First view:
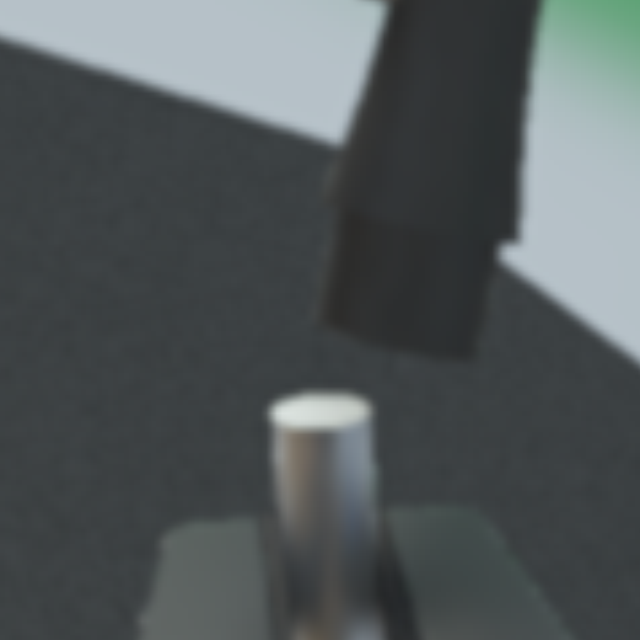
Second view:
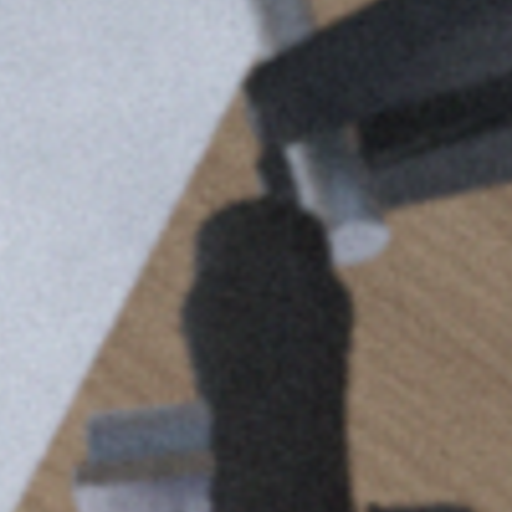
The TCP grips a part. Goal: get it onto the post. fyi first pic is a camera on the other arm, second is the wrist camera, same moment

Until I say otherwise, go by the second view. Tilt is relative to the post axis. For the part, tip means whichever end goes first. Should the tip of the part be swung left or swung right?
It should be swung left.
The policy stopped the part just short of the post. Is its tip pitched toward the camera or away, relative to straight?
Its tip is pitched away from the camera.
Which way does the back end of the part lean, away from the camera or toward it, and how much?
Toward the camera, 17 degrees.
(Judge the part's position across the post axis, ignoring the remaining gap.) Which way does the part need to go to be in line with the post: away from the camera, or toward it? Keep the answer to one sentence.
It needs to go away from the camera.
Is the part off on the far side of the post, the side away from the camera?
No
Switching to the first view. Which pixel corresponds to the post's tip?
(320, 411)
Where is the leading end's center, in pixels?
(394, 341)
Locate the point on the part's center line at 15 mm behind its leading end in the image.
(438, 131)
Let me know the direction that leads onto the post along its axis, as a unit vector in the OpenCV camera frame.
[0.07, 0.99, 0.11]
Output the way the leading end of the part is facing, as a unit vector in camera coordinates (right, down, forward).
[-0.21, 0.98, -0.04]
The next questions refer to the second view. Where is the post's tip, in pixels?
(354, 243)
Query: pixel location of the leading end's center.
(261, 247)
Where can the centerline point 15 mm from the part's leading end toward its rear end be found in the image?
(271, 375)
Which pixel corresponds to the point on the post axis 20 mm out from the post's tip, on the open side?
(418, 445)
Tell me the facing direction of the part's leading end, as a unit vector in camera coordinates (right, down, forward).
[0.01, -0.57, 0.82]
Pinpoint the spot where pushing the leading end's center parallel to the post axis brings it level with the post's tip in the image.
(256, 228)
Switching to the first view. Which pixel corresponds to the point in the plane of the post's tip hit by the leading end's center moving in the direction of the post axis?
(396, 368)
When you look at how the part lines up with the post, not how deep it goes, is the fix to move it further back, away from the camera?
No
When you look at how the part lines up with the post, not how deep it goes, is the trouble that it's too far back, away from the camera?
Yes
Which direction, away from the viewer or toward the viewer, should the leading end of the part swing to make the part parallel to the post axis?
away
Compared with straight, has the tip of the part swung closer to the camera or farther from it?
closer
